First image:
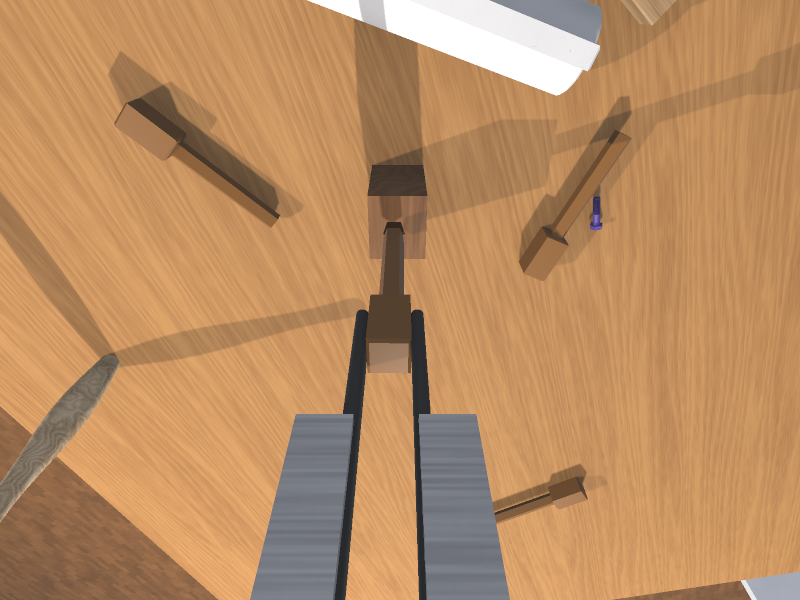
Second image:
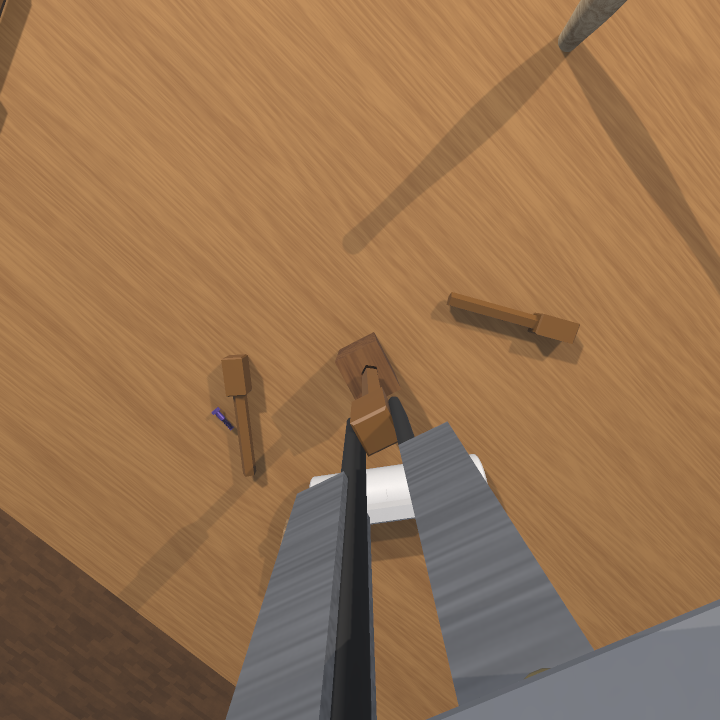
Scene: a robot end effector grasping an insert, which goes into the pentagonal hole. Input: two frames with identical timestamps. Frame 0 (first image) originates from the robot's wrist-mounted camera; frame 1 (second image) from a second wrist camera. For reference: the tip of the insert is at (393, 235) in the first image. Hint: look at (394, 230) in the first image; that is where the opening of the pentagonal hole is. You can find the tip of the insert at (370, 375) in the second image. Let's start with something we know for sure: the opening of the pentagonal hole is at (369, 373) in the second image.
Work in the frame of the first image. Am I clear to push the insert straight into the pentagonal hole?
Yes. It's lined up and straight, so push it straight in.
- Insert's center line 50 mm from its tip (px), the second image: (373, 400)
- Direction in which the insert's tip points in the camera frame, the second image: [0.00, -0.18, 0.98]
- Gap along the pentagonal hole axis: 6 mm
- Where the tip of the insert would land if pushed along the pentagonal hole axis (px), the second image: (370, 373)
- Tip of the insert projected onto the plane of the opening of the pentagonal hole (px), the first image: (393, 230)
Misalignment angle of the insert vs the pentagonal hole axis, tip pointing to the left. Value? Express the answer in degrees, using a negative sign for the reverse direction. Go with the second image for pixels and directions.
0
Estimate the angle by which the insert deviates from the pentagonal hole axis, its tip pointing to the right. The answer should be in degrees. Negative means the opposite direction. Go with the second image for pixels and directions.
0
